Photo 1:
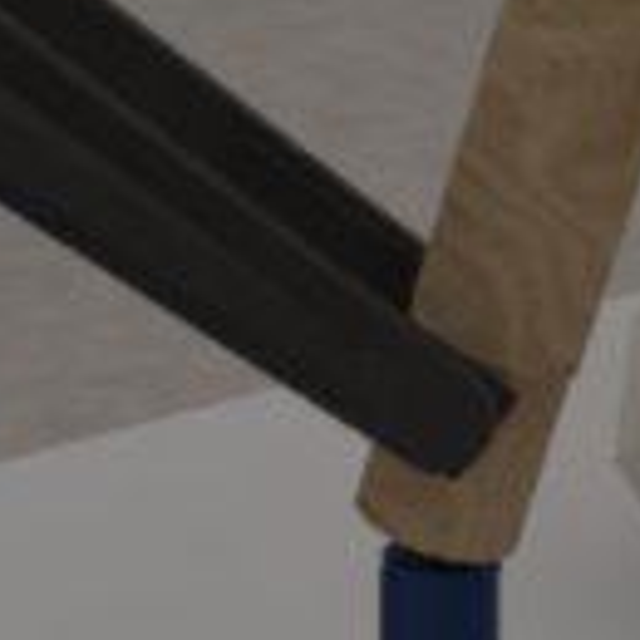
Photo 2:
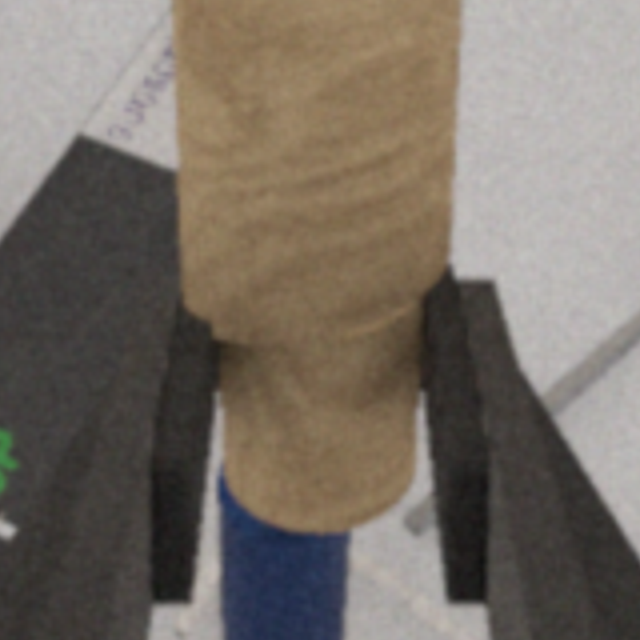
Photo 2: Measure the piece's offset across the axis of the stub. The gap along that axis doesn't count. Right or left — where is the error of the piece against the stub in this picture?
Right
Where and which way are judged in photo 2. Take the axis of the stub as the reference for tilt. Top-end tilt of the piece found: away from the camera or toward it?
The top end is tilted 15° away from the camera.
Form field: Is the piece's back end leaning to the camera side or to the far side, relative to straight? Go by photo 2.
The back end leans 15° to the far side.
